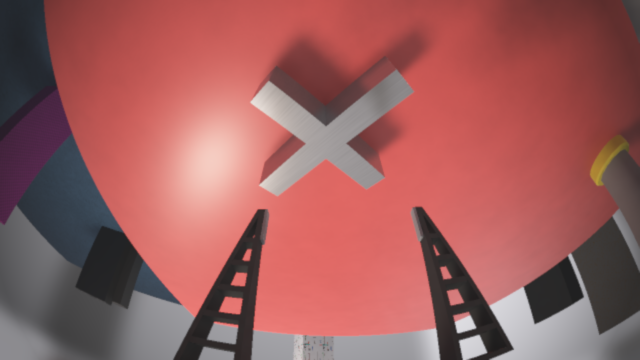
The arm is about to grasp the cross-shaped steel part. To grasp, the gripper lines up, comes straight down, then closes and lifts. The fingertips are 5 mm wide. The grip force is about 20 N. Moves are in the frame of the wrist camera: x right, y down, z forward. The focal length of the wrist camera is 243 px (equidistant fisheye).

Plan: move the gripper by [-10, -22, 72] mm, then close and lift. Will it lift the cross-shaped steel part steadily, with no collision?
No.

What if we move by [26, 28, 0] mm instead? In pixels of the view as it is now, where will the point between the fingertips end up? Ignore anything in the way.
[387, 261]
